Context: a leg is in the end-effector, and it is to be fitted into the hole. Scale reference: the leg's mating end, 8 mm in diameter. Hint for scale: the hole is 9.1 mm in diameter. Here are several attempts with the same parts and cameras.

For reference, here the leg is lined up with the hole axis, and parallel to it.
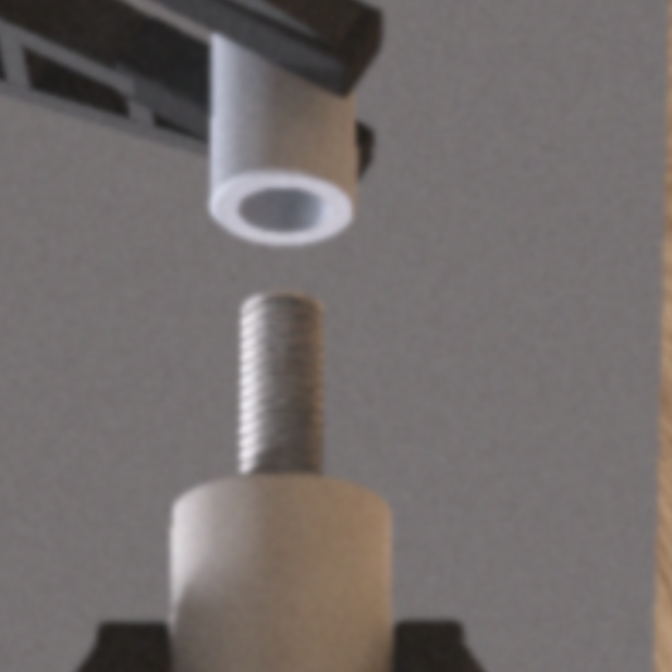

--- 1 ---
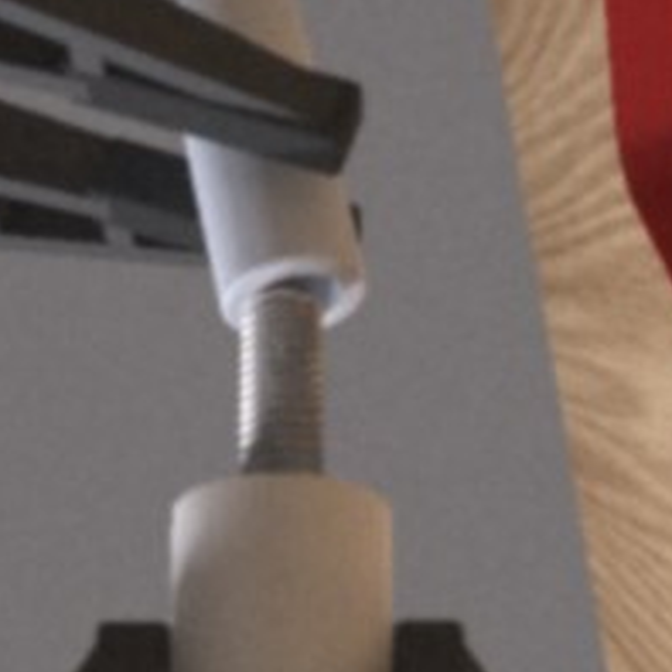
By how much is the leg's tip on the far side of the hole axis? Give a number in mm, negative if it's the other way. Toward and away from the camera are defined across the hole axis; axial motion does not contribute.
-0.5
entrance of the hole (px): (295, 299)
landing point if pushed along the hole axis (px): (281, 300)
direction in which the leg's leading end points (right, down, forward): [-0.03, -0.92, 0.38]
